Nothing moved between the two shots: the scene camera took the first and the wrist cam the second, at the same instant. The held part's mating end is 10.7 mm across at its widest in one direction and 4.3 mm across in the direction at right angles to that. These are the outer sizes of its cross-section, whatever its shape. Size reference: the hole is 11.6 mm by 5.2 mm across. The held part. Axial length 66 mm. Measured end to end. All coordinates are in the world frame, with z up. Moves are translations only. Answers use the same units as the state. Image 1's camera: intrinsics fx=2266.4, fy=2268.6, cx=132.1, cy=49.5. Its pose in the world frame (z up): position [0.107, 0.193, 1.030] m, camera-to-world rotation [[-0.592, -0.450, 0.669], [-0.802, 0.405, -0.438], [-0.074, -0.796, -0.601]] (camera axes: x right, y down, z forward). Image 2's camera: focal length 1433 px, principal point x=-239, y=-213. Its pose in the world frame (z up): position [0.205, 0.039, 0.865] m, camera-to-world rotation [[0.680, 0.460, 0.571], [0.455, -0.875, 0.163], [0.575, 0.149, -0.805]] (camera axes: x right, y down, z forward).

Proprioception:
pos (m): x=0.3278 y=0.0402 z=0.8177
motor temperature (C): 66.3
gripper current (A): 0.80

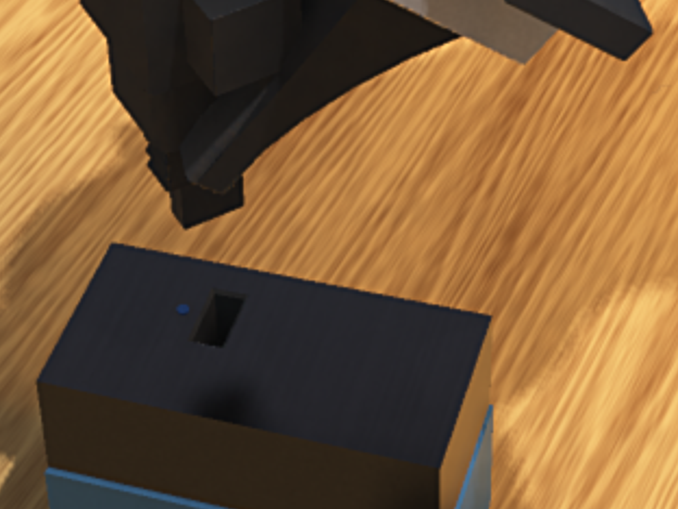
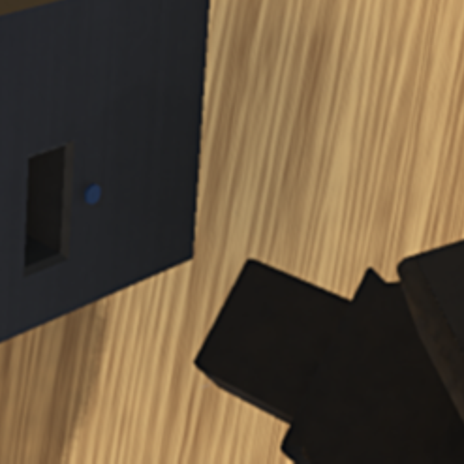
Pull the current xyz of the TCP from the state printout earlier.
x=0.3278 y=0.0402 z=0.8177
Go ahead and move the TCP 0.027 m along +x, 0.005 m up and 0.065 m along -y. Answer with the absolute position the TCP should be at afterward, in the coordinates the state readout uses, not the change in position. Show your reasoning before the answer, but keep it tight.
Now at x=0.3278 y=0.0402 z=0.8177
Move by x=0.0270 y=-0.0650 z=0.0050
x: 0.3278 + 0.0270 = 0.3548
y: 0.0402 - 0.0650 = -0.0248
z: 0.8177 + 0.0050 = 0.8227
Answer: x=0.3548 y=-0.0248 z=0.8227
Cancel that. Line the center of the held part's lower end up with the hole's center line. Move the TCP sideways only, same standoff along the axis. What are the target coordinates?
x=0.3253 y=0.0415 z=0.8177
